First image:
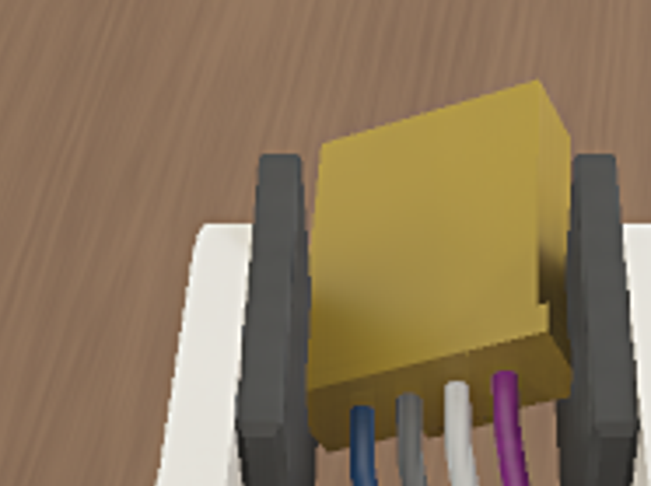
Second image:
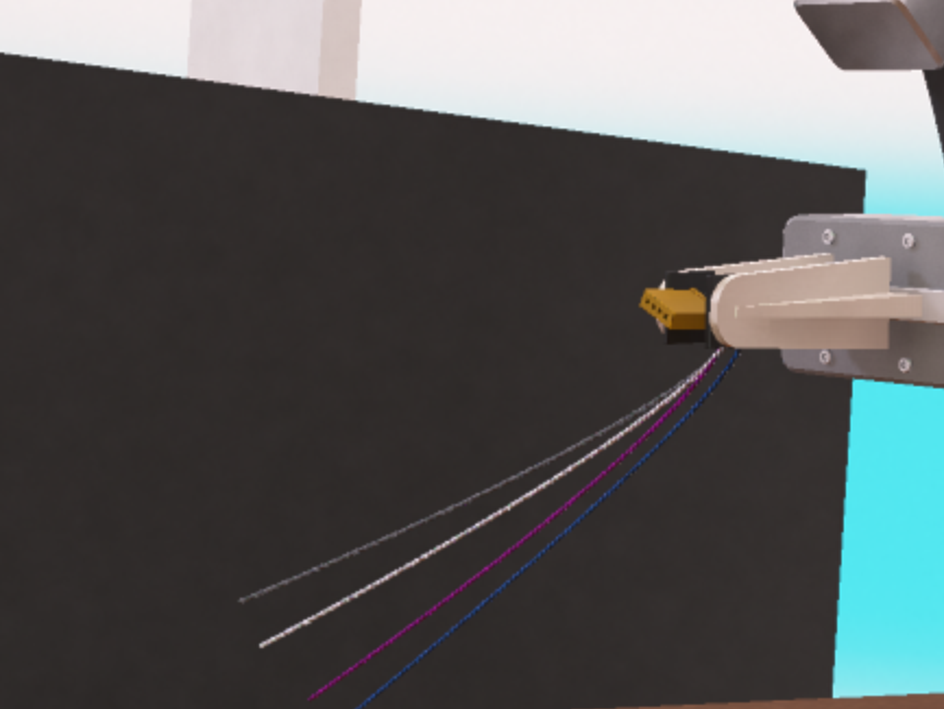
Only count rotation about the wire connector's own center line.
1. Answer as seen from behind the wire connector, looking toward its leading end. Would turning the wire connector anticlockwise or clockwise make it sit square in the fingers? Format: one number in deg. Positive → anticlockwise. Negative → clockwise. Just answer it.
-24

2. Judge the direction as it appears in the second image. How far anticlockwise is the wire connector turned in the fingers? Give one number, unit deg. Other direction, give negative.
-24

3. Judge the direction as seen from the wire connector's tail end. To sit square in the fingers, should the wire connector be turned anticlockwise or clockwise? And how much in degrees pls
24° clockwise
